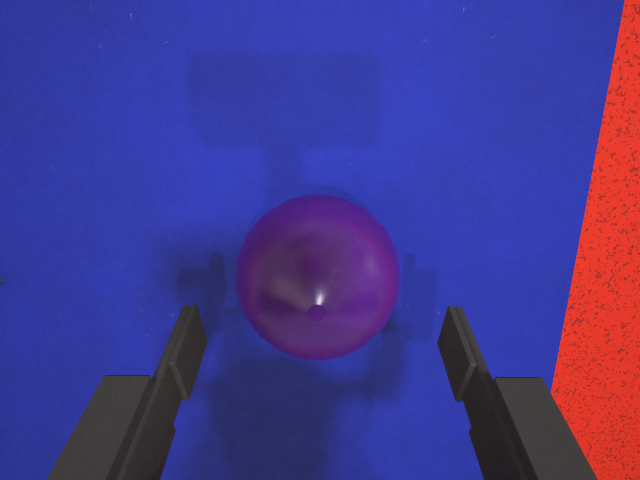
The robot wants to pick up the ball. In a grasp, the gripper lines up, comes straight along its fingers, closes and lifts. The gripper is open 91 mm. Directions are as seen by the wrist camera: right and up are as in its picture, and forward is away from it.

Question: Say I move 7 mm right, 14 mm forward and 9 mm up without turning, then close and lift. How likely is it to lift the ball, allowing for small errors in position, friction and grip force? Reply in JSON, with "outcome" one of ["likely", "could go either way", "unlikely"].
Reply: {"outcome": "could go either way"}

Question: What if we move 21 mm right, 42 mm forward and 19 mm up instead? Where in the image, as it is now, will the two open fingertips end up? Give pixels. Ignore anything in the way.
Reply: [272, 265] and [455, 266]

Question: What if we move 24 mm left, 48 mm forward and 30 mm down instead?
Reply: [185, 360] and [362, 361]

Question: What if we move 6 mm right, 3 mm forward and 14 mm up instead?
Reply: [220, 286] and [453, 287]

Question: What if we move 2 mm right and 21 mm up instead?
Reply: [207, 268] and [446, 269]

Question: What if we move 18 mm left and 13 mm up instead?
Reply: [155, 288] and [394, 289]

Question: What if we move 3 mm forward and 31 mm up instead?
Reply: [205, 241] and [439, 242]
